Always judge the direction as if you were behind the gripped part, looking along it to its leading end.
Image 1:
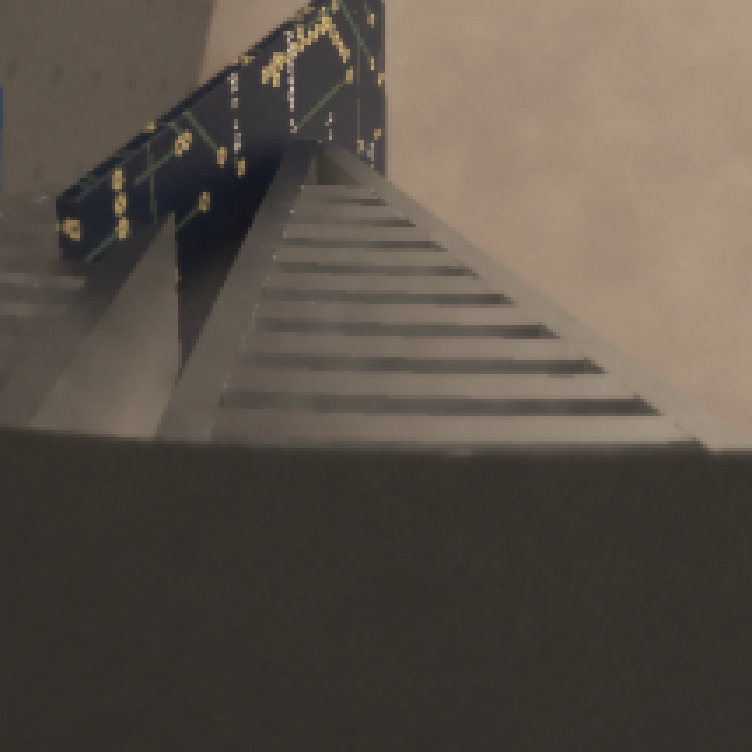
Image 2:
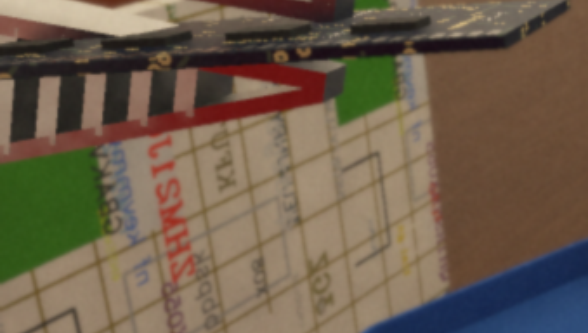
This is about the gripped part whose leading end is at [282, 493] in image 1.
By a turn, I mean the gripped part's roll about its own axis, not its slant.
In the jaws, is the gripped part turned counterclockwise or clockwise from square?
Clockwise
